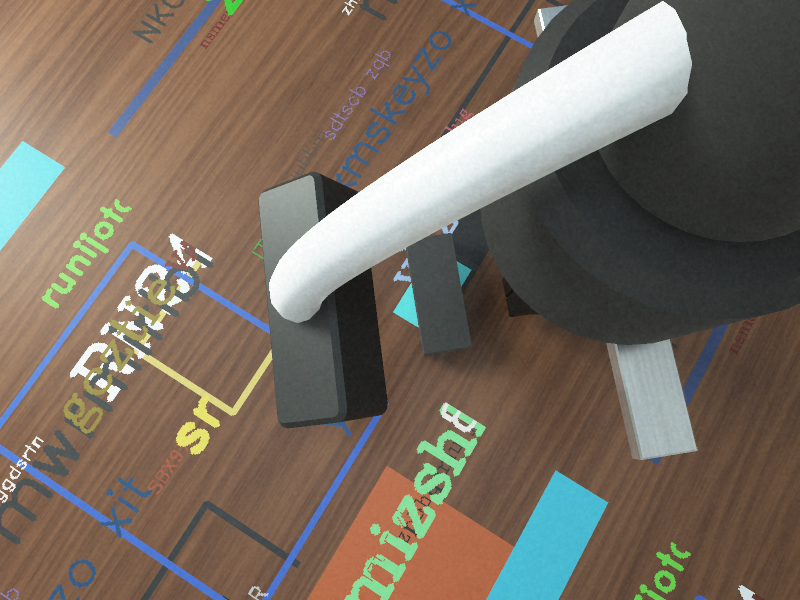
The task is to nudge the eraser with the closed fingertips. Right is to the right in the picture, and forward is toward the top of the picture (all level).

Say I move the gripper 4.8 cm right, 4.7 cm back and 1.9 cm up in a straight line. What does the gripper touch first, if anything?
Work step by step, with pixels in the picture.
Path of the gripper's tip: [520, 295] to [650, 396]
Height above the table: 0.7 cm to 2.7 cm
Nothing is in the way.
Answer: Nothing
